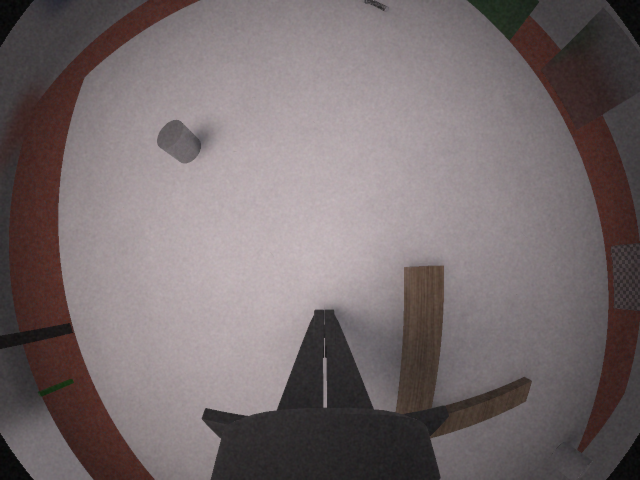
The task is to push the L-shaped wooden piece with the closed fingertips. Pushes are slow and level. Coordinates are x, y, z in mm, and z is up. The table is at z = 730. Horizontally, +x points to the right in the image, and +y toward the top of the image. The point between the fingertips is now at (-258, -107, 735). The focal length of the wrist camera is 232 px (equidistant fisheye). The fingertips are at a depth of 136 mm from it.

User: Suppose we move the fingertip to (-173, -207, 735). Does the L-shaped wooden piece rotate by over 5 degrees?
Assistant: Yes

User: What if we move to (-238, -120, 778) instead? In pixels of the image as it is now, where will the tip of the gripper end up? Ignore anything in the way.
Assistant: (370, 365)
